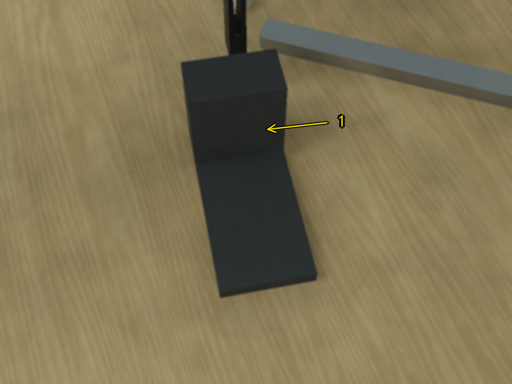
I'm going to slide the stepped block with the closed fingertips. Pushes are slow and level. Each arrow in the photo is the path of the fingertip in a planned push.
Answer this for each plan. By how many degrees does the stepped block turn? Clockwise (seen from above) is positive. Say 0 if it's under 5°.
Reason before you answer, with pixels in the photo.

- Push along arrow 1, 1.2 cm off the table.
Center of mass: (239, 141)
Path: (327, 122) to (267, 129)
Looking along the push, its line passes 1.8 cm right of the center of mass.
Pushing on the right turns it counterclockwise.
Answer: -6
